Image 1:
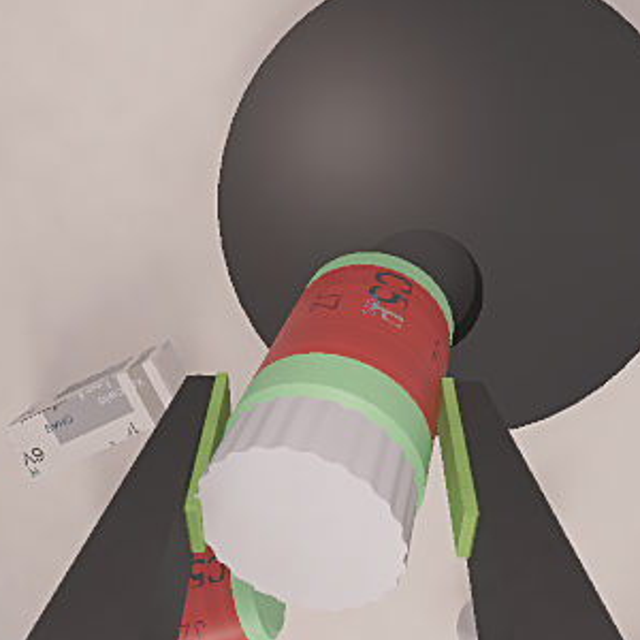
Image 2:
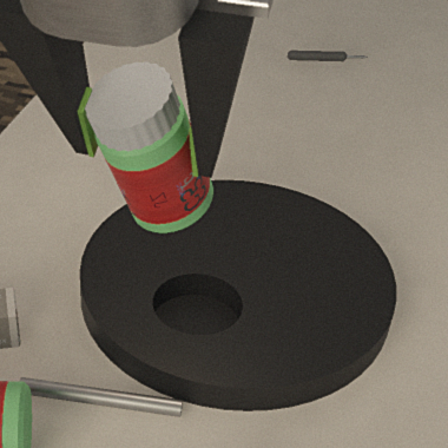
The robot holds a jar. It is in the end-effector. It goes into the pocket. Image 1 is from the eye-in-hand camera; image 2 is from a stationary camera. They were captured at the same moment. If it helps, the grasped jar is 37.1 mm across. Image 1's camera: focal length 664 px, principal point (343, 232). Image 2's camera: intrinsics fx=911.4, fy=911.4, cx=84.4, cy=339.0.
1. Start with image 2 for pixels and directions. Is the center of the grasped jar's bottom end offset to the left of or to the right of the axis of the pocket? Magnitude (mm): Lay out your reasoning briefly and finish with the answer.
Leading end at (172, 201), pocket at (197, 303)
Gap along the axis ≈ 51.0 mm
Pushed straight in, it lands at (168, 287)
Its miss has a component of 30.4 px to the left
Scale that way ≈ 2.11 px/mm
Offset = 30.4 / 2.11 = 14.4 mm
Final answer: 14.4 mm left
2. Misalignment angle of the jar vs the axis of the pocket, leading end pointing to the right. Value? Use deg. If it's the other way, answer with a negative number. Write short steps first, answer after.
Leading end at (172, 201)
50 mm back along its center line: (139, 122)
If it were straight, that would be at (178, 100)
The difference has a component of 37.0 px to the left
At about 2.51 px/mm, that's 37.0 / 2.51 = 14.7 mm
Its tail end leans asin(14.7 / 50) = 17° that way, so its leading end points to the right
Final answer: 17
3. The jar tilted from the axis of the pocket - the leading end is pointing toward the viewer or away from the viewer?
away
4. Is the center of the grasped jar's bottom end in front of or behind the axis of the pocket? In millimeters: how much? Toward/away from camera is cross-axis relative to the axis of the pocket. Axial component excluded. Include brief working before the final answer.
Image 2: leading end at (172, 201), pocket at (197, 303)
Image 1: leading end at (377, 316), pocket at (418, 294)
Let g be the gap along the axis, d the offset away from image 2's camera, and s the offset to the right in image 2
s ≈ -14.4 mm
In image 2 it looks 43.8 mm out along the axis: 0.73 g + 0.68 d + 0.02 s = 43.8
In image 1 it looks 0.7 mm out along the axis: 0.26 g - 0.93 d + 0.25 s = 0.7
Solving: g = 51.3 mm, d = 9.7 mm
Final answer: 9.7 mm behind
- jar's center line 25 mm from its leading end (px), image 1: (354, 379)
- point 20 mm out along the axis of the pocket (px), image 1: (426, 310)
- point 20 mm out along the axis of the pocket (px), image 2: (200, 271)
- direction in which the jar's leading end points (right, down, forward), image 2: [0.34, 0.51, 0.79]
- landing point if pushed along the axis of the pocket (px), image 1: (368, 273)
